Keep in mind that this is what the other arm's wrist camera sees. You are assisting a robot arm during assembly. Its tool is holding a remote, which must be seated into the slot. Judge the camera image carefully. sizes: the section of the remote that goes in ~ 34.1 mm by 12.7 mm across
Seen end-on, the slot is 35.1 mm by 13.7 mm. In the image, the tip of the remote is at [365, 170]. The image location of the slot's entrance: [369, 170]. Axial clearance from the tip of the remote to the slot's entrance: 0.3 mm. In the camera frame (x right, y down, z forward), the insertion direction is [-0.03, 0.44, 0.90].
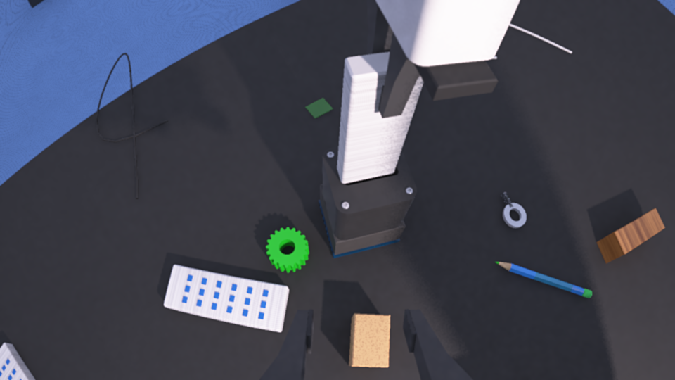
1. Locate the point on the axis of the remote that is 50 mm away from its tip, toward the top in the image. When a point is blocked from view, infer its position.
[375, 121]
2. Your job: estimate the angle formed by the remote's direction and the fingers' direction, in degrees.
0°
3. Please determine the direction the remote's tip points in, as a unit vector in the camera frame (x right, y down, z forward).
[-0.04, 0.45, 0.89]
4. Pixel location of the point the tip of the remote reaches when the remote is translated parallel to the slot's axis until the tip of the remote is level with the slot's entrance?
[365, 170]
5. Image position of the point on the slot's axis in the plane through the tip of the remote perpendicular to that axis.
[369, 170]
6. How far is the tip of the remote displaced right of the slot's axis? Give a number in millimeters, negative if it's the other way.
-2.4
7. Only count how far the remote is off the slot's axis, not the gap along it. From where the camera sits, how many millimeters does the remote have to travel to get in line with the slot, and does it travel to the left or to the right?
2.4 mm, to the right
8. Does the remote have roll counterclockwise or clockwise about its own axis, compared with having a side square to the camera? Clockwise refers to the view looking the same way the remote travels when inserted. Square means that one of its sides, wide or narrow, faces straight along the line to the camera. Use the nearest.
Counterclockwise
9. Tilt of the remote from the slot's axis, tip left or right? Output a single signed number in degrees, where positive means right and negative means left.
0
